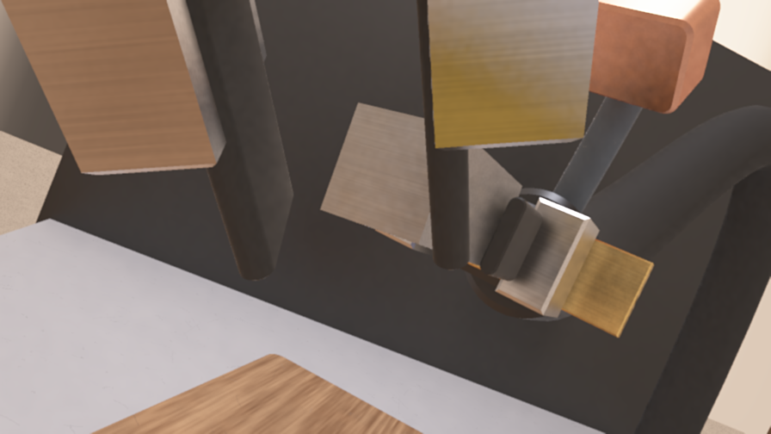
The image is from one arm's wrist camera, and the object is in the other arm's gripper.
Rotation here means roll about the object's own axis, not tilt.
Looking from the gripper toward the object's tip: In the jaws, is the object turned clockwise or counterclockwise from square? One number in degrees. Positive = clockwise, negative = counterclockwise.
7
